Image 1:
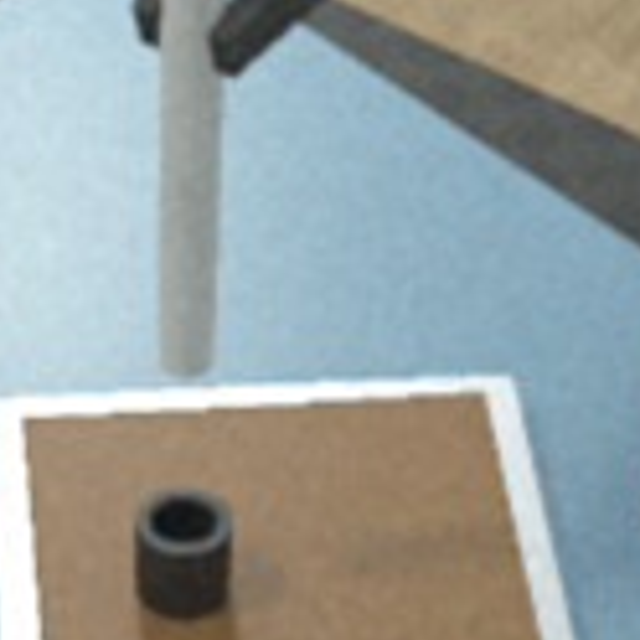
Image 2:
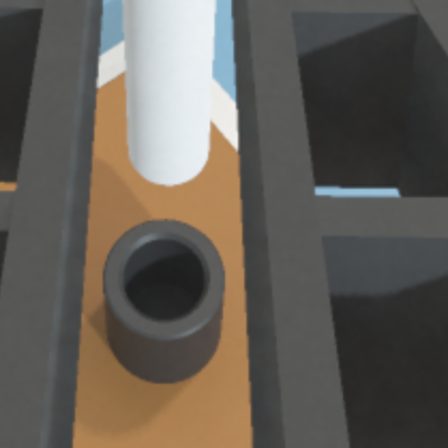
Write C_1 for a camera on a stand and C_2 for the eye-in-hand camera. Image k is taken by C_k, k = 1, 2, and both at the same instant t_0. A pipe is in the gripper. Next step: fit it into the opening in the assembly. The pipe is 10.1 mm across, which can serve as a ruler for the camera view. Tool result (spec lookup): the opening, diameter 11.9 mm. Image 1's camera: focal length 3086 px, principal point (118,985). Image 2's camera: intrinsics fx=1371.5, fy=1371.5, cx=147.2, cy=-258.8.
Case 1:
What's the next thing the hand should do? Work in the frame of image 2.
It's lined up and straight, so push it straight in.
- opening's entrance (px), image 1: (184,519)
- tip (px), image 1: (185,359)
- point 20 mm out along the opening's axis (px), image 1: (186,435)
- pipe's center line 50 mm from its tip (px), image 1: (191,114)
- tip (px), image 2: (168,147)
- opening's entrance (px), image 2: (164,276)
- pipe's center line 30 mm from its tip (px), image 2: (168,11)
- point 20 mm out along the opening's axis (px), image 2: (164,211)
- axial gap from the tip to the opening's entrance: 37.1 mm
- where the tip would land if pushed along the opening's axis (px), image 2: (167,275)
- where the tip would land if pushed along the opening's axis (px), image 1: (181,519)
